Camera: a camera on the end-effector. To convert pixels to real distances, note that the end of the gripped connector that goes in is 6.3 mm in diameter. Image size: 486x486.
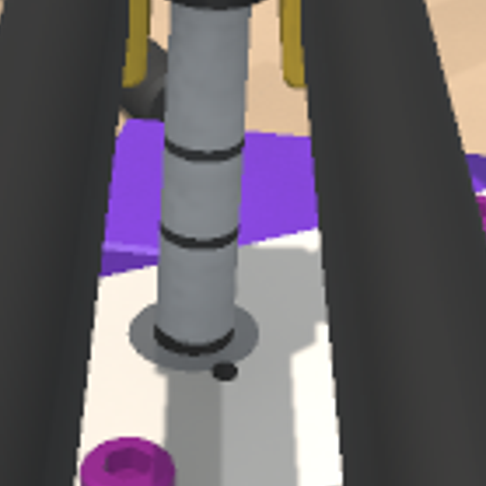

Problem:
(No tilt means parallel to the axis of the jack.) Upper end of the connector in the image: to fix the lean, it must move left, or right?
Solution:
left

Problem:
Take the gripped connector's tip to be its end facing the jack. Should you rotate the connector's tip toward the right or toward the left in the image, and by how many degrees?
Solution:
Toward the right, 2°

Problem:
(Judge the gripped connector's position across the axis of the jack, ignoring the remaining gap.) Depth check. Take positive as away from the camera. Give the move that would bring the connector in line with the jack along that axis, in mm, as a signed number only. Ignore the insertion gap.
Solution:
+1.5

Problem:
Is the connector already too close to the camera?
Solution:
Yes
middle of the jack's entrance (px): (193, 332)
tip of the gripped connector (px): (194, 329)
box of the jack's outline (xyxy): [153, 309, 234, 356]
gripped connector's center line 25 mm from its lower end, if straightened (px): (197, 43)
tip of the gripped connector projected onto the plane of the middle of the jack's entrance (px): (194, 343)
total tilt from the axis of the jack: 2°
